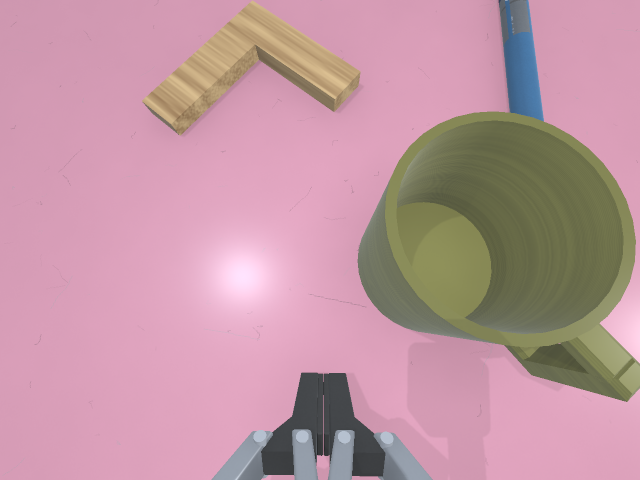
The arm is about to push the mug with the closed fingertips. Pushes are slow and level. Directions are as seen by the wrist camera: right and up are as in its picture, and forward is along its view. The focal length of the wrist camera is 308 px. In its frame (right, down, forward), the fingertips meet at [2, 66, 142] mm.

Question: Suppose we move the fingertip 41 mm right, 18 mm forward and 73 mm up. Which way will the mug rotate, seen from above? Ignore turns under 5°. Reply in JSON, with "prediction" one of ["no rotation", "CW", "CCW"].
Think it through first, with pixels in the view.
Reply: The push goes from [323, 383] to [401, 227].
In the view, it goes mostly up.
The center of mass is at [459, 260]. Projected to the push's height, it's at [442, 267].
The push's line passes left of the center of mass.
Pushing up, left of the center of mass, turns it clockwise.
Answer: {"prediction": "CW"}
